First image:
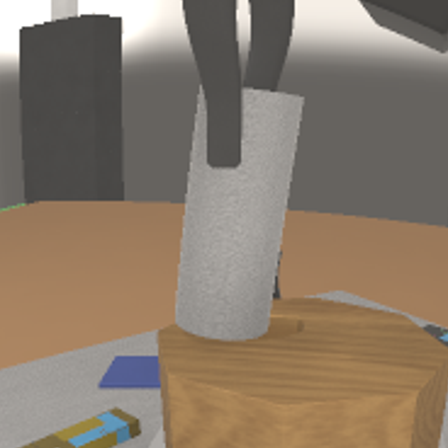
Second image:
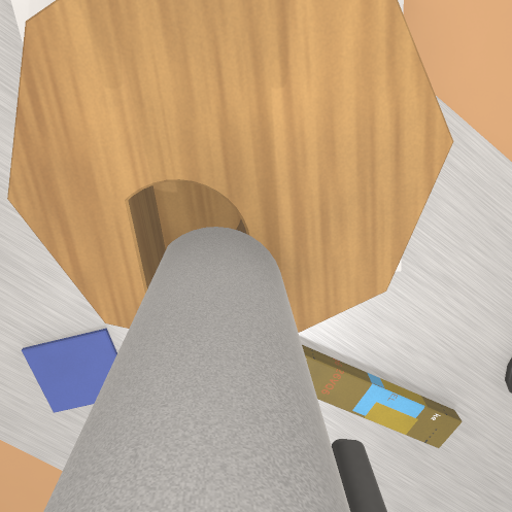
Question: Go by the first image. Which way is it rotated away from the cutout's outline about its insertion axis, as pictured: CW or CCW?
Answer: CCW
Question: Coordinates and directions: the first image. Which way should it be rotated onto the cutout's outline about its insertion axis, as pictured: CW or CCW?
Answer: CW
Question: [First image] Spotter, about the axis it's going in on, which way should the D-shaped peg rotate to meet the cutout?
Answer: Clockwise
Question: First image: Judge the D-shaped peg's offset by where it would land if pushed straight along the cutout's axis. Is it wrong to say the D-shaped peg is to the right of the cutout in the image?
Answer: Yes
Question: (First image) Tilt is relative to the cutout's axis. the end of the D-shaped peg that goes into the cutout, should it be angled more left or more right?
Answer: right
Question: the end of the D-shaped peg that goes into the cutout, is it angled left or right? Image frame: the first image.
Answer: left
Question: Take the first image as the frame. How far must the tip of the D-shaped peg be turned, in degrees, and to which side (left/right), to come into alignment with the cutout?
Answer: 7 degrees, right
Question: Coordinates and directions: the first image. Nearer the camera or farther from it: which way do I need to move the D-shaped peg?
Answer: Farther from it.
